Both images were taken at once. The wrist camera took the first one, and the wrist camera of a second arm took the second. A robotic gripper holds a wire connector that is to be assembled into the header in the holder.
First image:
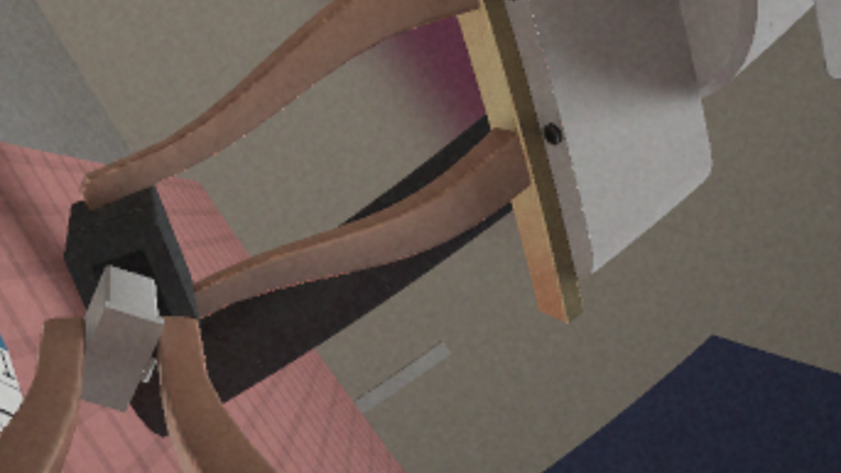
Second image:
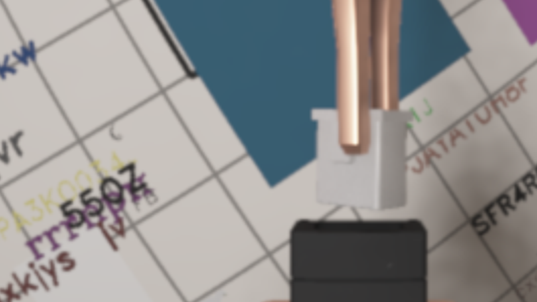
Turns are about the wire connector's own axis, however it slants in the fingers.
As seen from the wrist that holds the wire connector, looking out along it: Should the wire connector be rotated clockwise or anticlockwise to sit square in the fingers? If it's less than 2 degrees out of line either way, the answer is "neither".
Anticlockwise
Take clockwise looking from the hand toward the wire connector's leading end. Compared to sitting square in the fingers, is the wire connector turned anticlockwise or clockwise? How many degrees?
Clockwise, 20.4 degrees
